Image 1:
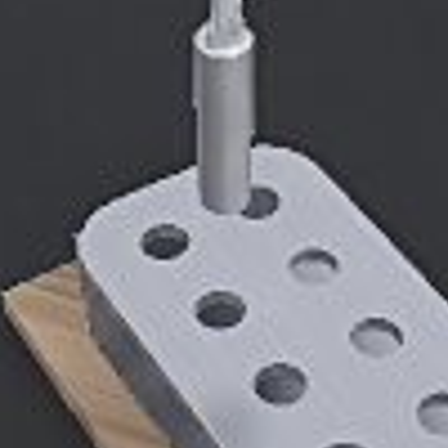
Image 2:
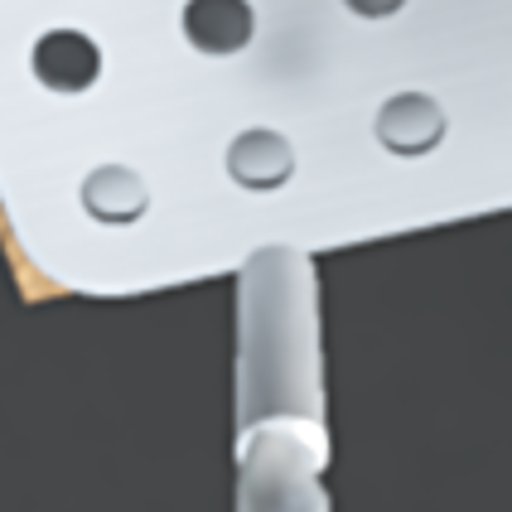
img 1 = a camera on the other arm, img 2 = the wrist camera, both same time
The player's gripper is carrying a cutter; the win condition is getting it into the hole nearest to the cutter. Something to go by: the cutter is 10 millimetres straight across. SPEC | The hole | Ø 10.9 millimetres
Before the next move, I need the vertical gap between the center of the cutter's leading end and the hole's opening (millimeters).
34 mm
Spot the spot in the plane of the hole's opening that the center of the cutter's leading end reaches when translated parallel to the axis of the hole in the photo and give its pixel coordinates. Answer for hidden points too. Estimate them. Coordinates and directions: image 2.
(278, 155)
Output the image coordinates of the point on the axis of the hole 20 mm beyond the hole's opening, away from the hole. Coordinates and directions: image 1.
(218, 242)
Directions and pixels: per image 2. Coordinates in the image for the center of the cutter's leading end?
(276, 272)
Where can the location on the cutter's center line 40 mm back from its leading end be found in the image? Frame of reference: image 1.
(223, 35)
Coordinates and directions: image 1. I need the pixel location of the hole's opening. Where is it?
(220, 309)
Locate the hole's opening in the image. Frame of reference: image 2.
(260, 160)
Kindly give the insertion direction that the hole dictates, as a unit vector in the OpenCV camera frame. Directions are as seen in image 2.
[0.00, -0.51, 0.86]
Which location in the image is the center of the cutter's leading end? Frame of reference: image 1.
(224, 199)
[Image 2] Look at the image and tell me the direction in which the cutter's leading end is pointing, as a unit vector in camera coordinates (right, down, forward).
[-0.02, -0.51, 0.86]
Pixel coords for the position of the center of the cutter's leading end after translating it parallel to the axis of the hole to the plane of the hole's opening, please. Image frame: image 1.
(227, 318)
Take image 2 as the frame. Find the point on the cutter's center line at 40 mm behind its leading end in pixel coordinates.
(281, 457)
